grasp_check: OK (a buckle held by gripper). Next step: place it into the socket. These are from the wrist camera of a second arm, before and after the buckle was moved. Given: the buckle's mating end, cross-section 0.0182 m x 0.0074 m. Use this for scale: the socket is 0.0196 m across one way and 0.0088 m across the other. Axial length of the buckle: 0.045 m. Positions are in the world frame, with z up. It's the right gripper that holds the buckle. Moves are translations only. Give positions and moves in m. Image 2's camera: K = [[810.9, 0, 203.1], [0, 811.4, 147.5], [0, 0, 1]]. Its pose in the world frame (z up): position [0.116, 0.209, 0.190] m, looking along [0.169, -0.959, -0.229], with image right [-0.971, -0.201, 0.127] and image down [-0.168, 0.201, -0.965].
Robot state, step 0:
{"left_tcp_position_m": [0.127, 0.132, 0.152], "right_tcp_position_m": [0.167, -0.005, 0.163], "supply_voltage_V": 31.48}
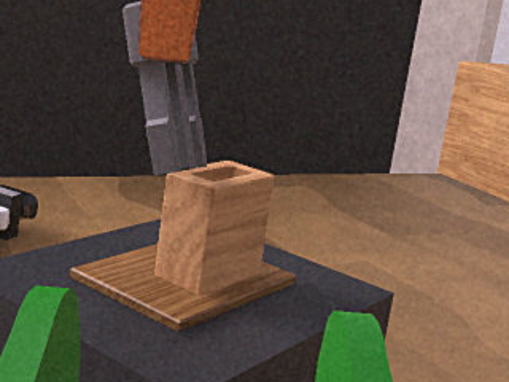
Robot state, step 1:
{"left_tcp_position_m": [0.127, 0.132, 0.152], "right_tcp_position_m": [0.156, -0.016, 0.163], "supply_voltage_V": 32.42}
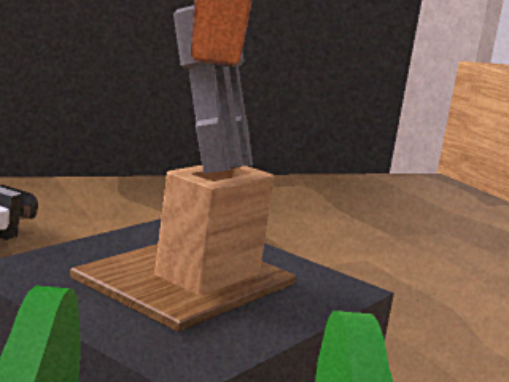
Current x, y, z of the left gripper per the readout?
[0.127, 0.132, 0.152]
